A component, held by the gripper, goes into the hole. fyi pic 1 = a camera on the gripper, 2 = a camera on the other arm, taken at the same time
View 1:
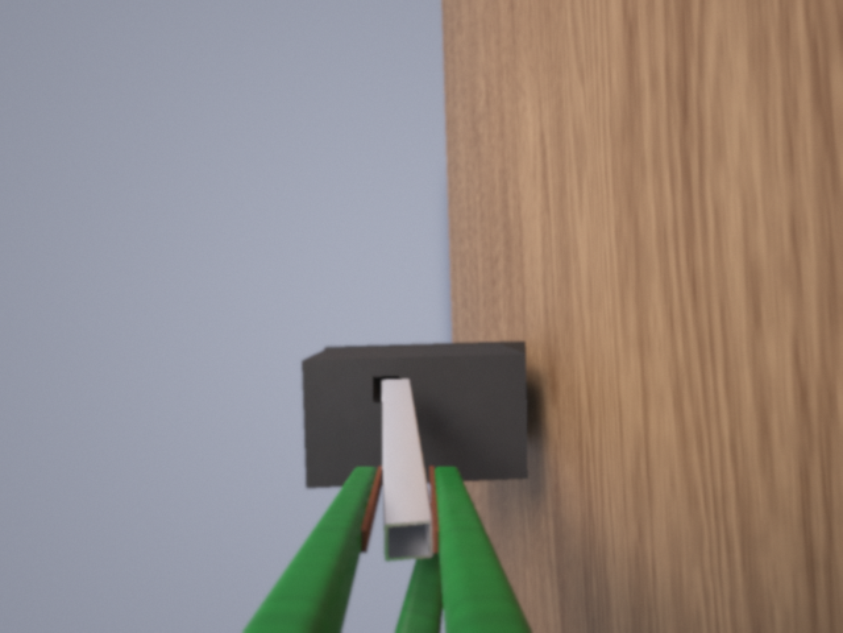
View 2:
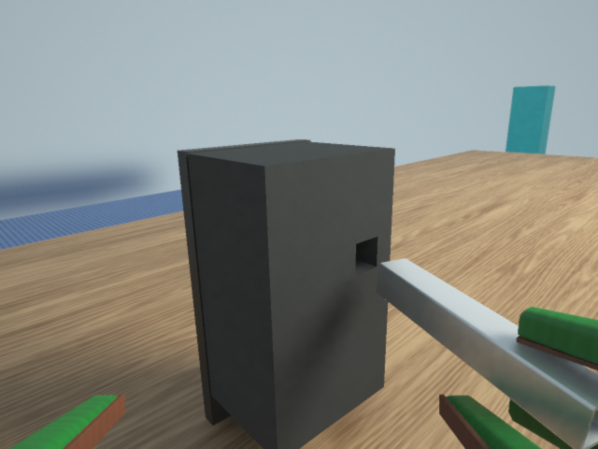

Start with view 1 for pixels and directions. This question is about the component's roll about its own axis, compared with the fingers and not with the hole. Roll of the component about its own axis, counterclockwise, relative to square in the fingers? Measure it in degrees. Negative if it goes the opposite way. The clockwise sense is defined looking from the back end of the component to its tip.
-1

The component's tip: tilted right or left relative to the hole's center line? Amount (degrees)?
4 degrees left

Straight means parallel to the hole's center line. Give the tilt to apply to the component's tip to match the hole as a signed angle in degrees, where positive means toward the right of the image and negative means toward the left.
+4°

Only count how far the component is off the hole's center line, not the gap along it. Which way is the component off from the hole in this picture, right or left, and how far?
Right, 4.2 mm

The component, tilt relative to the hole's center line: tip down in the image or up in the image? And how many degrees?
16 degrees up

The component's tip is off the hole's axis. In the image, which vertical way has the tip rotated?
Up
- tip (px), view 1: (396, 392)
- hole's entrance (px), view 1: (386, 389)
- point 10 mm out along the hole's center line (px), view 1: (384, 395)
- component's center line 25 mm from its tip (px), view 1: (399, 434)
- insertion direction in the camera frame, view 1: [-0.04, -0.02, 1.00]
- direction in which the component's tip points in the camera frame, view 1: [-0.11, -0.30, 0.95]
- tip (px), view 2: (391, 275)
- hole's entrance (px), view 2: (366, 255)
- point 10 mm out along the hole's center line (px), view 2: (393, 264)
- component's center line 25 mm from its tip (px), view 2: (453, 318)
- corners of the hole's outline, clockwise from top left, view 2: (355, 243), (377, 236), (376, 266), (355, 275)
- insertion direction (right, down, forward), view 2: [-0.65, -0.20, 0.73]
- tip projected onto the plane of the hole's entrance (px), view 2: (368, 267)
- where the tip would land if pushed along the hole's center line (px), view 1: (397, 386)

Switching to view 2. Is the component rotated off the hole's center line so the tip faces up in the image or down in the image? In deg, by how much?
11 degrees up

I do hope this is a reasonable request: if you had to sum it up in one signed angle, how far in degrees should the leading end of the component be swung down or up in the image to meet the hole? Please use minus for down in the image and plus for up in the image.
-11°
